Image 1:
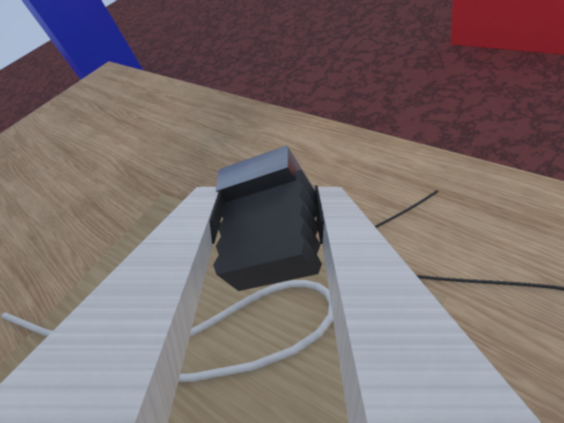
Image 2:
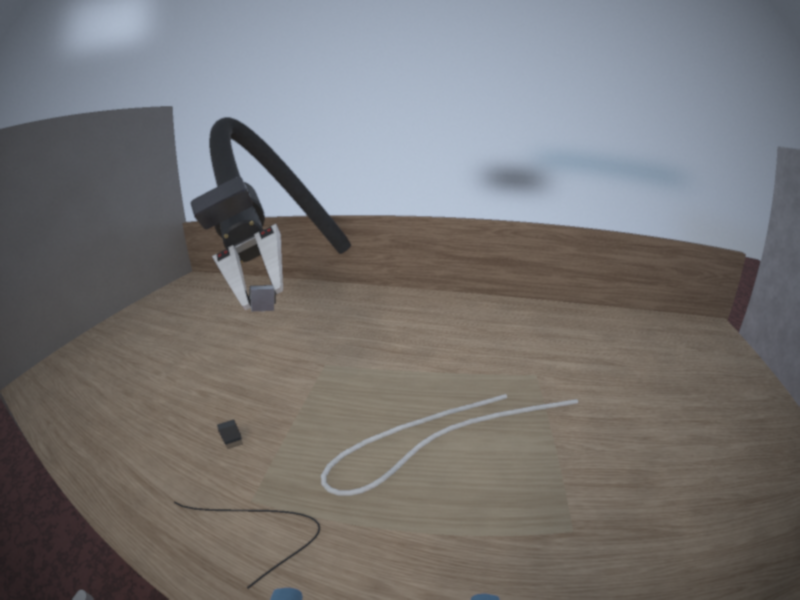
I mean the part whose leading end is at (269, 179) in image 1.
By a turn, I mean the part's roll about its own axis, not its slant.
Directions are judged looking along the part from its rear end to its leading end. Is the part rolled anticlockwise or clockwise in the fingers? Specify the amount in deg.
26 degrees anticlockwise

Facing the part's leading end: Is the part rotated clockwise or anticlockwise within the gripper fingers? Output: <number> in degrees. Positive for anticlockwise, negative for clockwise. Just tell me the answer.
-26

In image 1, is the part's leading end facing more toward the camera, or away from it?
Away

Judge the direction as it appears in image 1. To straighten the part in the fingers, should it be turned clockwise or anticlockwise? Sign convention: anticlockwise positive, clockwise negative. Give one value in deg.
-26

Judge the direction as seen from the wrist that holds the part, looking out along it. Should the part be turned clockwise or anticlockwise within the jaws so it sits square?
Clockwise
